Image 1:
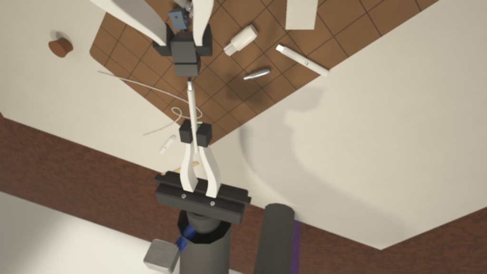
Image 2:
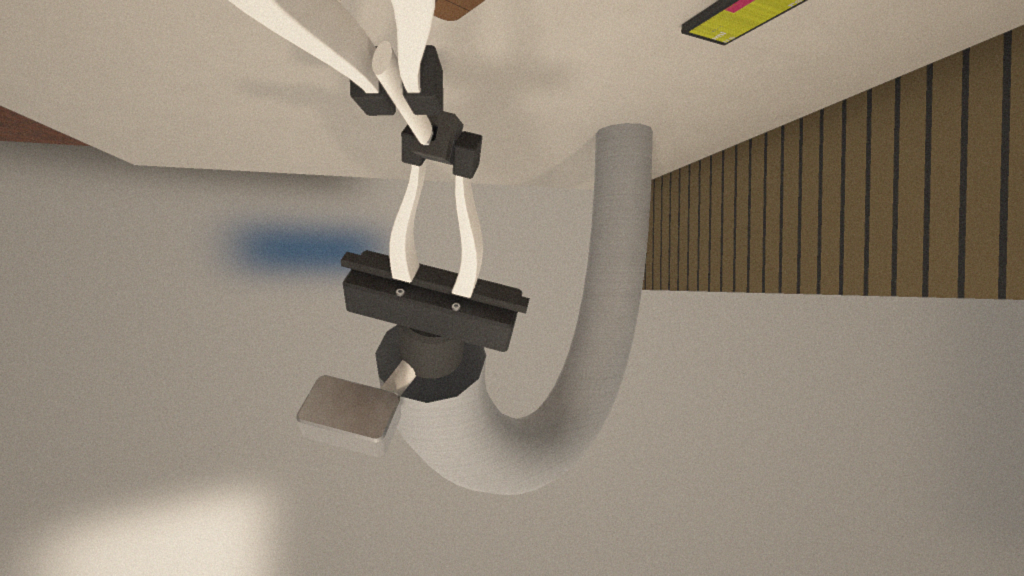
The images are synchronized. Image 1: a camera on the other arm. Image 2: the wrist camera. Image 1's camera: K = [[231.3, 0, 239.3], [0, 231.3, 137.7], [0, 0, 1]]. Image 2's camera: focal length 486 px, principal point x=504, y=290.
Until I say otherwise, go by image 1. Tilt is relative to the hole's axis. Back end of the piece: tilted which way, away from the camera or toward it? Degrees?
Away from the camera, 7.1°
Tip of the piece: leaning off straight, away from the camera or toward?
Toward
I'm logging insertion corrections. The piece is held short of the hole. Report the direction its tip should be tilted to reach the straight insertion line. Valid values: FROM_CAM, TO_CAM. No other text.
FROM_CAM
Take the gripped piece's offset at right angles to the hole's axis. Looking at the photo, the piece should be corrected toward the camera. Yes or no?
No
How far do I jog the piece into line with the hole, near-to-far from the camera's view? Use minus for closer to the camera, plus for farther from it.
+3.2 mm
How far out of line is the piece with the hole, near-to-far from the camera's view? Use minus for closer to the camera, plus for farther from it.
-3.2 mm
